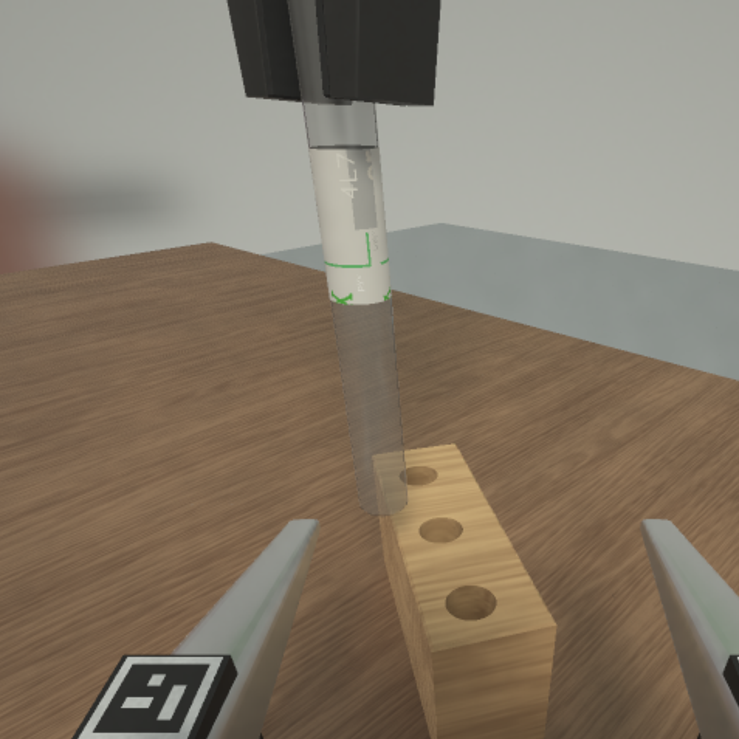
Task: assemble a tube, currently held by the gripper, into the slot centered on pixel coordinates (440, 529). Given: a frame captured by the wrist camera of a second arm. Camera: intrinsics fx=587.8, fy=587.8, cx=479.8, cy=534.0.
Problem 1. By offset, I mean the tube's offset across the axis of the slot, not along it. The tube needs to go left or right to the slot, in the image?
Right
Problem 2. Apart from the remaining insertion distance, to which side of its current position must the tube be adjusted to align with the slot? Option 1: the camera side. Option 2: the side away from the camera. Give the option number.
2
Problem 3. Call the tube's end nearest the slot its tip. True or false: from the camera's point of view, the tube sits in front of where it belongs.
True
